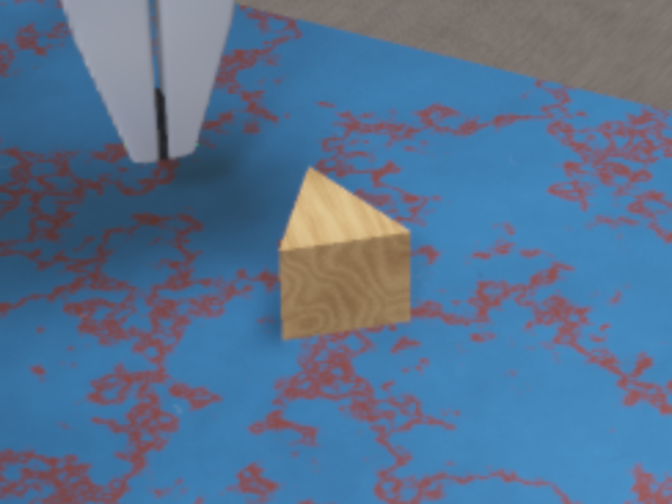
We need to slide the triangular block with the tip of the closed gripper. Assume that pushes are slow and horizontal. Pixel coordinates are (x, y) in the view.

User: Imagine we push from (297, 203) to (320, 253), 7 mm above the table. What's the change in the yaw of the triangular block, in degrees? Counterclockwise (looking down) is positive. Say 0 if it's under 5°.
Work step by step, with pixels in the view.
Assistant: In the view, it goes mostly down.
The center of mass is at (333, 260). Projected to the push's height, it's at (334, 283).
The push's line passes through the center of mass.
Pushing down, through the center of mass, slides it with almost no turn.
Answer: 0
